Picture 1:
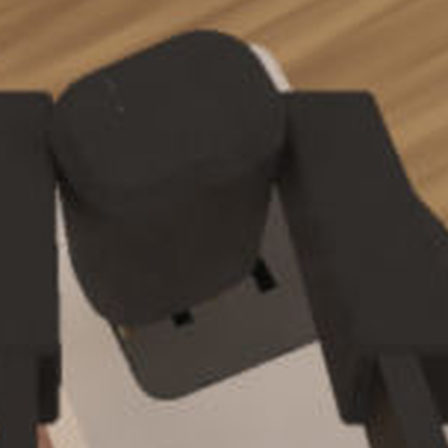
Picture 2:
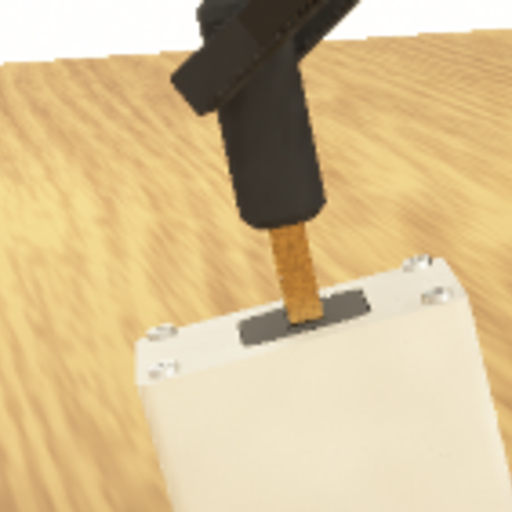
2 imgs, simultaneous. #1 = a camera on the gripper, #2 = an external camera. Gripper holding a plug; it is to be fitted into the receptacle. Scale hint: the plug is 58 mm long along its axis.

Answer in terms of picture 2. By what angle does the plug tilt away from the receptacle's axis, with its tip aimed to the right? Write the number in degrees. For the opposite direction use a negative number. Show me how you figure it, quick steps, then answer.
Tip at (303, 312)
30 mm back along its center line: (270, 152)
If it were straight, that would be at (261, 152)
The difference has a component of 8.8 px to the right
At about 5.44 px/mm, that's 8.8 / 5.44 = 1.6 mm
Its tail end leans asin(1.6 / 30) = 3° that way, so its tip points to the left
Answer: -3
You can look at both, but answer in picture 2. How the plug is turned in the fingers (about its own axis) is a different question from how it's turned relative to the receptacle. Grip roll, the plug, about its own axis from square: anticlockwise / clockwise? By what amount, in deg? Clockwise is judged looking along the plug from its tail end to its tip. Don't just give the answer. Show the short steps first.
Across its tip, its midline runs from (287, 316) to (319, 309)
Square in the fingers, that would run from (288, 314) to (319, 311)
So it's rolled about 24° anticlockwise
Answer: anticlockwise, 24 degrees
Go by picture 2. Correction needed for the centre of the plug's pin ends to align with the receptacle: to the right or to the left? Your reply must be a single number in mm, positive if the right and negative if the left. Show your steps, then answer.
Tip at (303, 312), receptacle at (303, 316)
Gap along the axis ≈ 2.1 mm
Pushed straight in, it lands at (306, 324)
Its miss has a component of 1.4 px to the right
Scale that way ≈ 5.25 px/mm
Offset = 1.4 / 5.25 = 0.3 mm
Answer: -0.3
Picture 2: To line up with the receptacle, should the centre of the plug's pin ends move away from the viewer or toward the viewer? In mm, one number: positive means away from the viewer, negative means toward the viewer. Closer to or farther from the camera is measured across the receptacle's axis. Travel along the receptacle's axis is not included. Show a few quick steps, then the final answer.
Picture 2: tip at (303, 312), receptacle at (303, 316)
Picture 1: tip at (163, 301), receptacle at (215, 284)
Let g be the gap along the axis, d the offset away from picture 2's camera, and s the offset to the right in picture 2
s ≈ 0.3 mm
In picture 2 it looks 0.7 mm out along the axis: 0.98 g + 0.18 d = 0.7
In picture 1 it looks -6.4 mm across the axis (right is positive): 0.8 d + 0.6 s = -6.4
Solving: g = 2.2 mm, d = -8.2 mm
Answer: 8.2
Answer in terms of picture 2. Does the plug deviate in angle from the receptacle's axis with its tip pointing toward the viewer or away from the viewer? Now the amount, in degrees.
away, 4 degrees
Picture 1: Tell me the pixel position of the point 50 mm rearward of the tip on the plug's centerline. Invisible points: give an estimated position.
(166, 145)
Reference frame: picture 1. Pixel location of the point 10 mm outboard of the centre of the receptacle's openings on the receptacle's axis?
(222, 253)
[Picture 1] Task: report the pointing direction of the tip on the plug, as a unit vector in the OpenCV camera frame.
[0.08, 0.43, 0.90]
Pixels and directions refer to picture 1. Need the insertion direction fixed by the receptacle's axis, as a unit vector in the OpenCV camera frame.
[0.03, 0.50, 0.87]
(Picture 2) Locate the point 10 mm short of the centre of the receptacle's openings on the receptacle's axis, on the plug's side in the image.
(289, 265)
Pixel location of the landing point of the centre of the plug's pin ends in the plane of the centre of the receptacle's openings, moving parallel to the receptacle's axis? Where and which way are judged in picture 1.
(162, 307)
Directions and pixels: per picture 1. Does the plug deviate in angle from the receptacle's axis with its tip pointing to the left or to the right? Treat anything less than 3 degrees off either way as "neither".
neither
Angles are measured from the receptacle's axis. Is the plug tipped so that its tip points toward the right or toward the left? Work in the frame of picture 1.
Its tip points toward the right.
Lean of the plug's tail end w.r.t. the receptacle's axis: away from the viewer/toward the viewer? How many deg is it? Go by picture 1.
toward, 5 degrees
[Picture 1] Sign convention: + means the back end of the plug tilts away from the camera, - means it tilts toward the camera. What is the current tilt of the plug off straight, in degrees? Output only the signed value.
-5
